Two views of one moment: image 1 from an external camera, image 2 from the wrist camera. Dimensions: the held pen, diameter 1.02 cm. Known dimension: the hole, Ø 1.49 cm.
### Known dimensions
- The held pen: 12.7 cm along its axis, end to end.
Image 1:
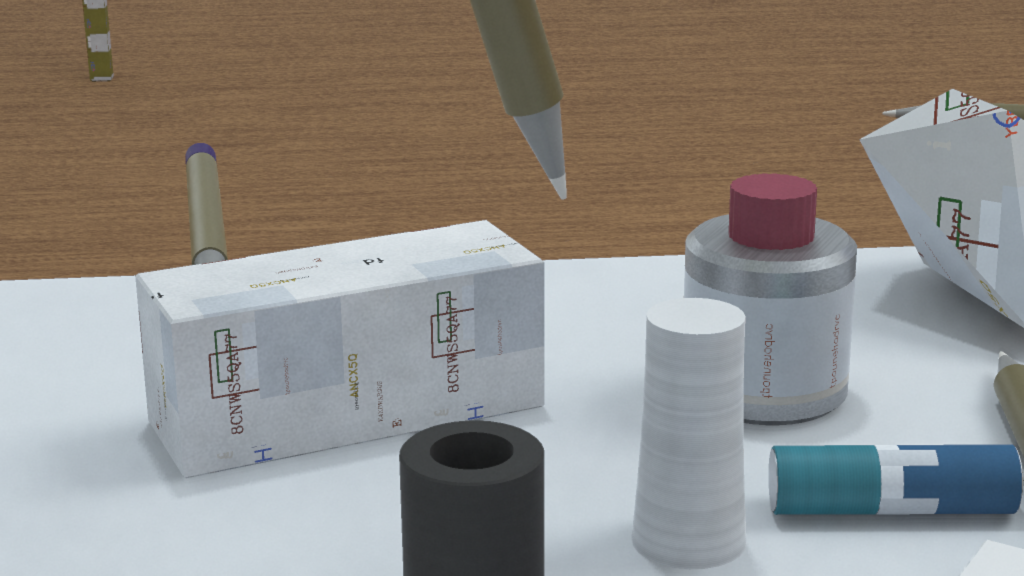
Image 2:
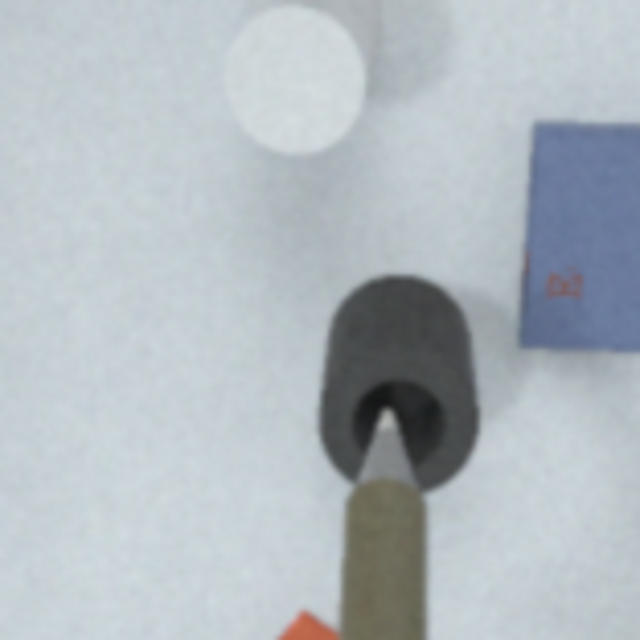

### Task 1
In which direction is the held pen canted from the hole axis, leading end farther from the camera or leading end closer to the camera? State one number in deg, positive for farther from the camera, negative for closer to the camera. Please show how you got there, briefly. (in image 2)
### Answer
If it were straight, the held pen would be seen about 21° from end-on
It's seen about 39° from end-on
Its back end leans 39 - 21 = 18° farther from the camera, so its leading end points closer to the camera
=> -18

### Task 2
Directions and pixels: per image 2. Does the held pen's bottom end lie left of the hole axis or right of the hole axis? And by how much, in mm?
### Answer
Left, 1.6 mm

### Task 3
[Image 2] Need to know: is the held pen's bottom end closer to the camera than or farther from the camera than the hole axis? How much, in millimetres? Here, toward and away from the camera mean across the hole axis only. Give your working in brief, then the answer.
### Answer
Image 2: leading end at (388, 414), hole at (398, 424)
Image 1: leading end at (563, 197), hole at (471, 450)
Let g be the gap along the axis, d the offset away from image 2's camera, and s the offset to the right in image 2
s ≈ -1.6 mm
In image 2 it looks -1.3 mm out along the axis: 0.37 g + 0.93 d + 0.01 s = -1.3
In image 1 it looks 42.9 mm out along the axis: 0.9 g - 0.17 d - 0.41 s = 42.9
Solving: g = 43.4 mm, d = -18.7 mm
=> Closer, 18.7 mm

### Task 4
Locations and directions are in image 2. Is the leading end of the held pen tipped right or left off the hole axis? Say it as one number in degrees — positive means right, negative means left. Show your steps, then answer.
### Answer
Leading end at (388, 414)
30 mm back along its center line: (384, 577)
If it were straight, that would be at (386, 511)
The difference has a component of 1.2 px left
At about 8.75 px/mm, that's 1.2 / 8.75 = 0.1 mm
Its back end leans asin(0.1 / 30) = 0° that way
=> 0

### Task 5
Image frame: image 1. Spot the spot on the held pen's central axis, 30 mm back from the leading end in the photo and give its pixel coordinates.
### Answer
(514, 39)

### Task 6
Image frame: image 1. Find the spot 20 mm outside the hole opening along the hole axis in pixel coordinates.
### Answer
(469, 345)

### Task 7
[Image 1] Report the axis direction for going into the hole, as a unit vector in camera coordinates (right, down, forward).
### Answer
[0.01, 0.93, 0.36]

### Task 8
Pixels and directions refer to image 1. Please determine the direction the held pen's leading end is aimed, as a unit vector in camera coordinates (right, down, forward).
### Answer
[0.28, 0.85, 0.45]

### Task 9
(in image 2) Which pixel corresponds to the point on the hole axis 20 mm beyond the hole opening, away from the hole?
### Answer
(398, 475)

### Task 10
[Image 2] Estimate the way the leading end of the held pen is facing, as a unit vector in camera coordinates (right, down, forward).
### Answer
[0.01, -0.75, 0.66]

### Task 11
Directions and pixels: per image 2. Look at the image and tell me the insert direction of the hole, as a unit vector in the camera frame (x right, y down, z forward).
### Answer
[0.00, -0.52, 0.86]

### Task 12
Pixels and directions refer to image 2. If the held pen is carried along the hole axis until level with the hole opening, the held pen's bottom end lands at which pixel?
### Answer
(390, 308)

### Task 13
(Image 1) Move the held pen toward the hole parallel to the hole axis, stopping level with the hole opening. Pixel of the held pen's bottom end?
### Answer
(563, 427)

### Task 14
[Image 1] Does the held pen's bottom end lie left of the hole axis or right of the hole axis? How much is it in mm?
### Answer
Right, 16.4 mm

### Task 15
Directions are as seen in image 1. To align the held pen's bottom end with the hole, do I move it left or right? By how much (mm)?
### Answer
Left, 16.4 mm

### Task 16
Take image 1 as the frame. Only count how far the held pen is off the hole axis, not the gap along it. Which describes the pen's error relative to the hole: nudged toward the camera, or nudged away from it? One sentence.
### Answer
It's nudged away from the camera.

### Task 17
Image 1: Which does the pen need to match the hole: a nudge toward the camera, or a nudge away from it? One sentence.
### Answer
It needs a nudge toward the camera.
